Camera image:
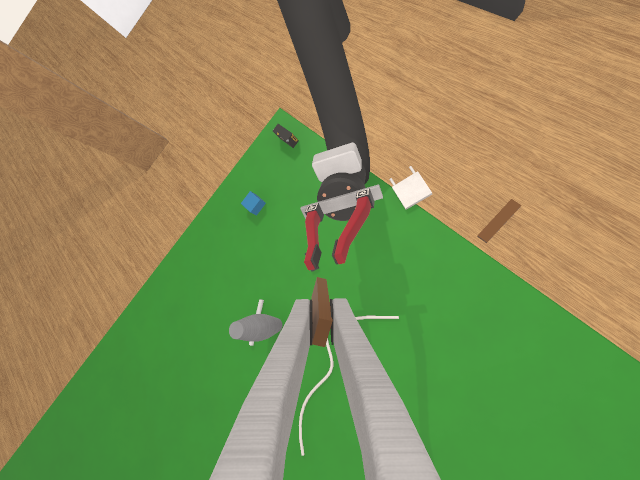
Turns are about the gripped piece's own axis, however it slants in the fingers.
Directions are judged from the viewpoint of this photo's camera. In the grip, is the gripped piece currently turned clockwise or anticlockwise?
clockwise
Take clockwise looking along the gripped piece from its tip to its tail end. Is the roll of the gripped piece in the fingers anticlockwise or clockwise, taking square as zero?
anticlockwise
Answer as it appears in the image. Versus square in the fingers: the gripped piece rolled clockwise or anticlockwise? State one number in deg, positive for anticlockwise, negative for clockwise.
-15.4
